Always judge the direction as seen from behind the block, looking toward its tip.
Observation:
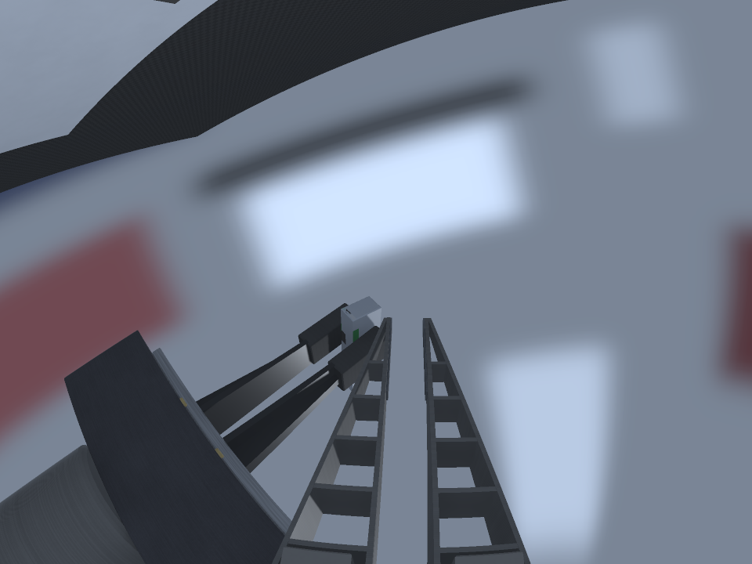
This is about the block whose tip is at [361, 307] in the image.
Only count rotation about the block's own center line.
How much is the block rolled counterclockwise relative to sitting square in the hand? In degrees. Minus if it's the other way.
9.0
